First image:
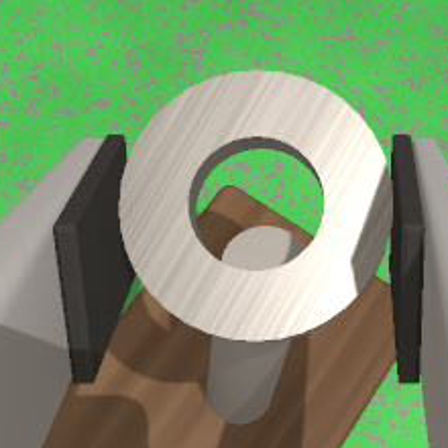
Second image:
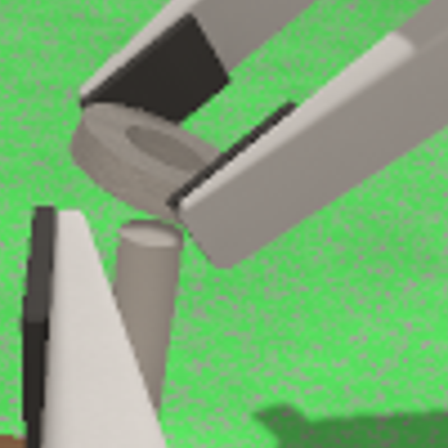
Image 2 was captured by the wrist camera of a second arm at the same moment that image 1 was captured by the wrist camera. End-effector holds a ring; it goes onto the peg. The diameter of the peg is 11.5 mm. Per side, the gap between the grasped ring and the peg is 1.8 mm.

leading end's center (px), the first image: [260, 212]
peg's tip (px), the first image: [267, 268]
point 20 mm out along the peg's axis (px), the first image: [282, 199]
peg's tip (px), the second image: [152, 232]
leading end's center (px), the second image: [150, 180]
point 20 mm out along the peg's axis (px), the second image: [165, 124]
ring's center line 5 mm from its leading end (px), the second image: [162, 155]
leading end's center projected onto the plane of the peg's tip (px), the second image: [143, 238]
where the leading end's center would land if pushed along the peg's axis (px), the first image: [254, 247]
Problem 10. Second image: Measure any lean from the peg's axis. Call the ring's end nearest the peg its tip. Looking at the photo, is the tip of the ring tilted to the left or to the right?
To the left.
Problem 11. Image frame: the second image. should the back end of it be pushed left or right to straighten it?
left
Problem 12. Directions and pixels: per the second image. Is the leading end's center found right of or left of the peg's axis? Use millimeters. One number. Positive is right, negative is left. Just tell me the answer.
-1.4
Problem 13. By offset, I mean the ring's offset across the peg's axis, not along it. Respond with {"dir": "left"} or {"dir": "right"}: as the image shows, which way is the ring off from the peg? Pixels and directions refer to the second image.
{"dir": "left"}
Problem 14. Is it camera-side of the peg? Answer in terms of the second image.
Yes.
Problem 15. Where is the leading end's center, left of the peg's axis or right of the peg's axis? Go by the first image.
left
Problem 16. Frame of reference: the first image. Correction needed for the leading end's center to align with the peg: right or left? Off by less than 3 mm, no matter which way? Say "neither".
neither
